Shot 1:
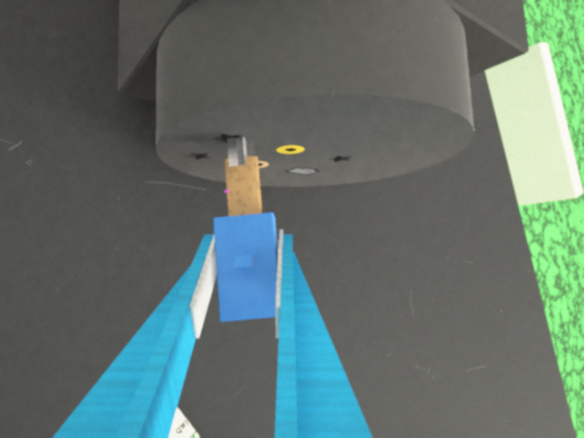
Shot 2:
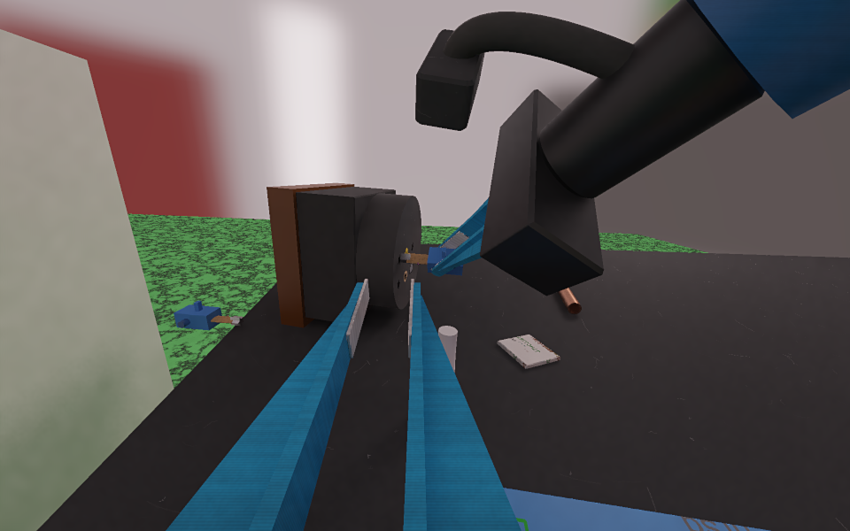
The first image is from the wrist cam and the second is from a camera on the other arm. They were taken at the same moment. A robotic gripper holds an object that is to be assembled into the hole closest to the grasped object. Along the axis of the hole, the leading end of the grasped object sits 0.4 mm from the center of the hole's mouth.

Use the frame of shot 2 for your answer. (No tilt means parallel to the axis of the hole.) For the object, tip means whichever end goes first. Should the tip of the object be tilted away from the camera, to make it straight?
Yes
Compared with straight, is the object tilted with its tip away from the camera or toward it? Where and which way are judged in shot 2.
It's tilted with its tip toward the camera.
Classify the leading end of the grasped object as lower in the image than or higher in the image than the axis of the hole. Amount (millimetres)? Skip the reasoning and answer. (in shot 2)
higher, 2.5 mm
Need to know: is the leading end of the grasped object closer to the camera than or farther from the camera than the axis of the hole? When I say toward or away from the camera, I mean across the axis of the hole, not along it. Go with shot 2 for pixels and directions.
farther
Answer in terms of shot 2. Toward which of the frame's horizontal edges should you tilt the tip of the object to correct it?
Toward the top edge
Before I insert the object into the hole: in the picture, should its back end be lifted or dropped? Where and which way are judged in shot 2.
Dropped
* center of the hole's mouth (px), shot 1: [228, 138]
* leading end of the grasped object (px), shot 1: [239, 139]
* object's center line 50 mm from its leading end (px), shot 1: [251, 294]
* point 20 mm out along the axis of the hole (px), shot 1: [229, 198]
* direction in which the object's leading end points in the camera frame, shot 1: [-0.09, -0.99, 0.10]
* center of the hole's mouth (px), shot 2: [399, 259]
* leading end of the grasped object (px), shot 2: [400, 257]
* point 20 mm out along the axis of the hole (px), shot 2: [421, 262]
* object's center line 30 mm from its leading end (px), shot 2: [433, 260]
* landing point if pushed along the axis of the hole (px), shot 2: [400, 257]
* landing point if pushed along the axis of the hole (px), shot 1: [239, 138]
